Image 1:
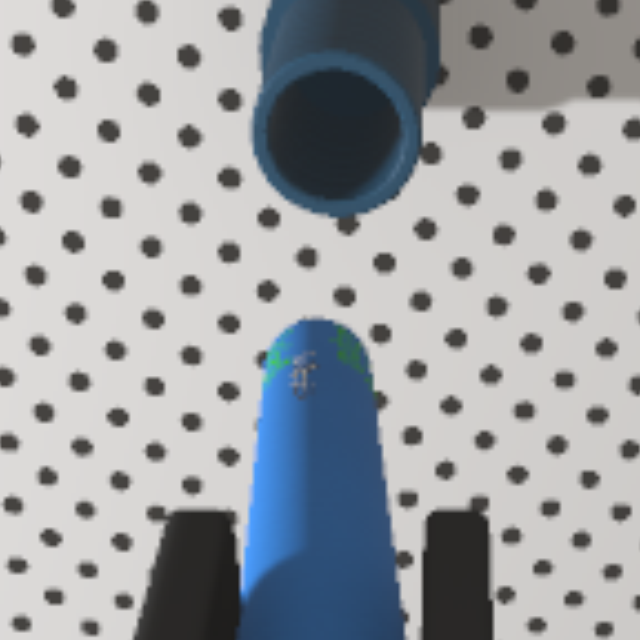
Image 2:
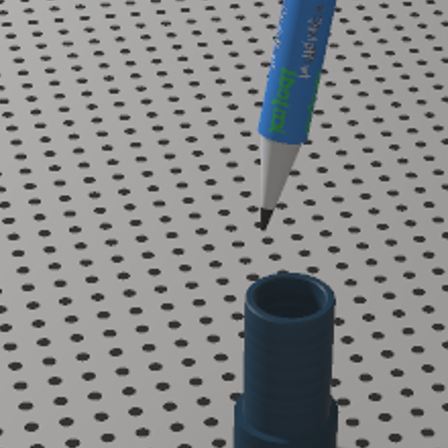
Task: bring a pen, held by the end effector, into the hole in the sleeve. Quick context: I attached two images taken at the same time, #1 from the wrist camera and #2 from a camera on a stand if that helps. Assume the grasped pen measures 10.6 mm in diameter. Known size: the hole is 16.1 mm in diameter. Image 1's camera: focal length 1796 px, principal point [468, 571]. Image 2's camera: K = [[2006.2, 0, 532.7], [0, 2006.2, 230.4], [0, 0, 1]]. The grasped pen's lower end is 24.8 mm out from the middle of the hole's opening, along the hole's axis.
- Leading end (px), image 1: [317, 322]
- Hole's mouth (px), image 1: [336, 137]
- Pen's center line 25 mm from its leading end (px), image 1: [318, 377]
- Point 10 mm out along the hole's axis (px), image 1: [331, 166]
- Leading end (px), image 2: [263, 230]
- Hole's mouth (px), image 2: [290, 296]
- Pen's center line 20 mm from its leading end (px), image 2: [280, 144]
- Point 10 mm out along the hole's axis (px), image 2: [291, 259]
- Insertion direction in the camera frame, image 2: [-0.09, 0.84, 0.54]
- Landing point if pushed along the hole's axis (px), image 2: [260, 324]
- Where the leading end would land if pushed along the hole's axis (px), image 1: [330, 237]

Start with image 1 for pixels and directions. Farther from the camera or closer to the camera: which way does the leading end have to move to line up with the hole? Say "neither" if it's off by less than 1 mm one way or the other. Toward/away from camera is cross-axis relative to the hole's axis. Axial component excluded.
Closer

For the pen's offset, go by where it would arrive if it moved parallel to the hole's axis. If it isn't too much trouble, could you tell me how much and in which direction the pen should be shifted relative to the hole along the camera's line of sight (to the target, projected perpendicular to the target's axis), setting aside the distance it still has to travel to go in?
12.7 mm toward the camera

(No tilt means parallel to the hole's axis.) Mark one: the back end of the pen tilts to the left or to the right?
right

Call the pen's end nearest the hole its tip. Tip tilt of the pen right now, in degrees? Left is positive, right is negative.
+2°

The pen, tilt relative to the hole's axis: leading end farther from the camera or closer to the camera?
Farther

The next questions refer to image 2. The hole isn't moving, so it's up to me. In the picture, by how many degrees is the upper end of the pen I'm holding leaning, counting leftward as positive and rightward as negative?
-9°
